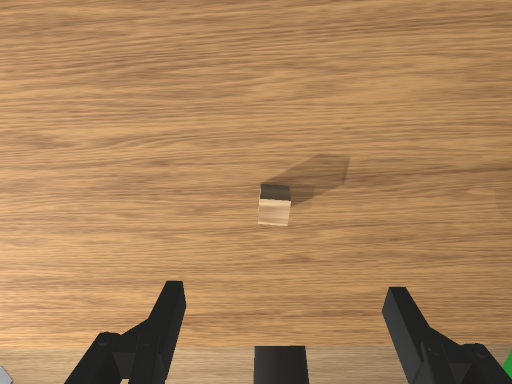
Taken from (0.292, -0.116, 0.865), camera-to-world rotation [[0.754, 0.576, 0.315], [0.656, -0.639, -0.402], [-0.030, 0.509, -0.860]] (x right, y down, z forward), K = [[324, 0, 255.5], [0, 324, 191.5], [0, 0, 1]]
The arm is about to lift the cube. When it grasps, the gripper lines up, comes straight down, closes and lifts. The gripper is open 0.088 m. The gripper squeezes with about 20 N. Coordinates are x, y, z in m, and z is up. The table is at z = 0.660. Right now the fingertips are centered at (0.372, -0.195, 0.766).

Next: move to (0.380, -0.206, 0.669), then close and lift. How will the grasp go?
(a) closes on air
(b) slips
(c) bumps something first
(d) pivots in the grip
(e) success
e

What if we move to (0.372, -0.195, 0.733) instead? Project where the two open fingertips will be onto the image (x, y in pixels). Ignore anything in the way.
(198, 245) and (365, 249)

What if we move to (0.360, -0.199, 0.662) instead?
(199, 175) and (323, 177)

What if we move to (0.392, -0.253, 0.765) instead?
(153, 365) and (318, 370)

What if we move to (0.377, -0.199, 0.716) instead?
(206, 234) and (357, 237)

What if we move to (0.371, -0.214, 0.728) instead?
(178, 258) and (334, 261)

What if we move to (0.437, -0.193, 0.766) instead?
(292, 352) and (470, 358)

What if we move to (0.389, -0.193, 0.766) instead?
(216, 309) and (410, 314)

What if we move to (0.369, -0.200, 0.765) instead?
(173, 294) and (371, 300)
